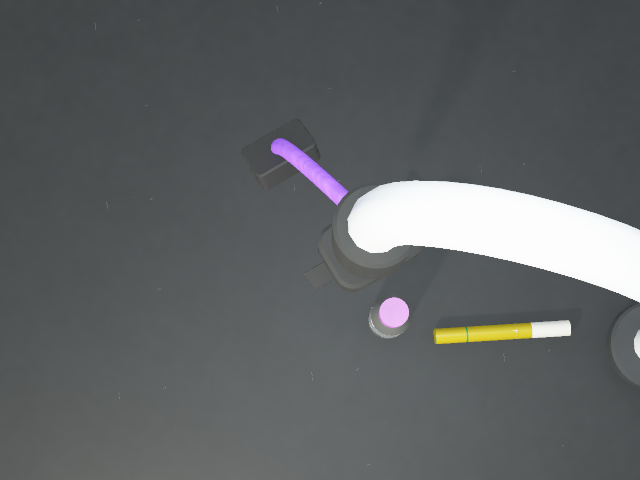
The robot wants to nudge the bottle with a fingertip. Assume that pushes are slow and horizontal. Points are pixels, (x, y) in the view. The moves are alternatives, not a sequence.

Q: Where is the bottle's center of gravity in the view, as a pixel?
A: (390, 316)

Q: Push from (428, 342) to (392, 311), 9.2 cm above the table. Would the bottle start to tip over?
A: Yes

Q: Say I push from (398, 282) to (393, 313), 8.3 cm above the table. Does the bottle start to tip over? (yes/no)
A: yes
